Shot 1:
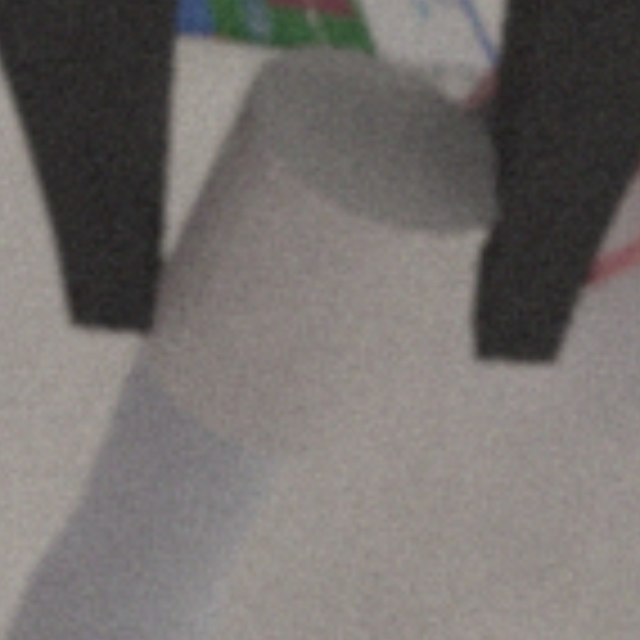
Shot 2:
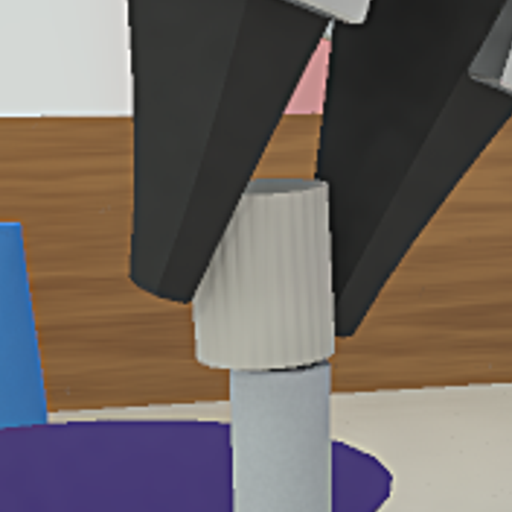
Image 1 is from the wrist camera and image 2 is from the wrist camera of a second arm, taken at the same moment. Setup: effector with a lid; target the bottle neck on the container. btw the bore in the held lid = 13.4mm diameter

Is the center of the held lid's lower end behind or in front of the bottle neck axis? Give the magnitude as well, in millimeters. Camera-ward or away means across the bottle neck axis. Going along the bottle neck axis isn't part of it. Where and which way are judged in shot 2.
in front, 1 mm
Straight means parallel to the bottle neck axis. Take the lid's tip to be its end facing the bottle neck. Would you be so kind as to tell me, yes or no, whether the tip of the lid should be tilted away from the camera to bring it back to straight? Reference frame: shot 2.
No
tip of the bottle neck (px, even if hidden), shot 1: (234, 355)
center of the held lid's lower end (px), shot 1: (261, 357)
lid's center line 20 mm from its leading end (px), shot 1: (381, 137)
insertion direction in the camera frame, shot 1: [-0.34, 0.72, 0.60]
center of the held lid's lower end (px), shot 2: (266, 354)
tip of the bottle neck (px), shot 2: (279, 362)
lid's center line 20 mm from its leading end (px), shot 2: (255, 187)
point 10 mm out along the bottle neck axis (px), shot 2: (277, 280)
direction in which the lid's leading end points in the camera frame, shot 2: [0.04, 0.94, 0.33]
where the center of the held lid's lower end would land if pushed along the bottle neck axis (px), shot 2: (266, 363)
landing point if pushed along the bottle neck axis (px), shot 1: (256, 368)
